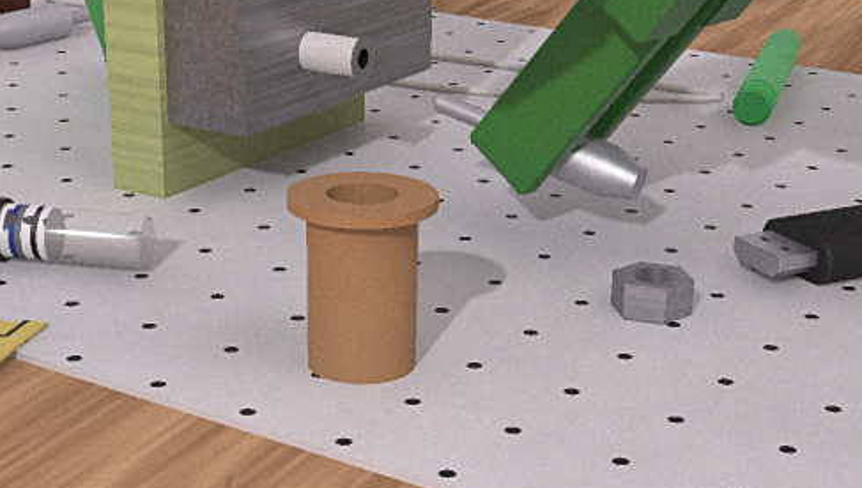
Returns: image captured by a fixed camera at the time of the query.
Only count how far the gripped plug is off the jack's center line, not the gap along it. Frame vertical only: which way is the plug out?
Toward the bottom
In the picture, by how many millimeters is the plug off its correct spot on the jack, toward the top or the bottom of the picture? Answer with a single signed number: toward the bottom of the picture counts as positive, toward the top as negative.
+6.1 mm
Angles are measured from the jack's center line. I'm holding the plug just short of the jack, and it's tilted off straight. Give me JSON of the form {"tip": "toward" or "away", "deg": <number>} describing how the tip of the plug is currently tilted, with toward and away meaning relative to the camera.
{"tip": "toward", "deg": 4}
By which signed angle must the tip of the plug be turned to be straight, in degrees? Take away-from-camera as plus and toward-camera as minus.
+4°
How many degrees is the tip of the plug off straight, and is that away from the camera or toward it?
4°, toward the camera
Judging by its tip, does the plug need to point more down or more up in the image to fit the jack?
down
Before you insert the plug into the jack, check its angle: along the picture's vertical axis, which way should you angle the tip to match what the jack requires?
Down
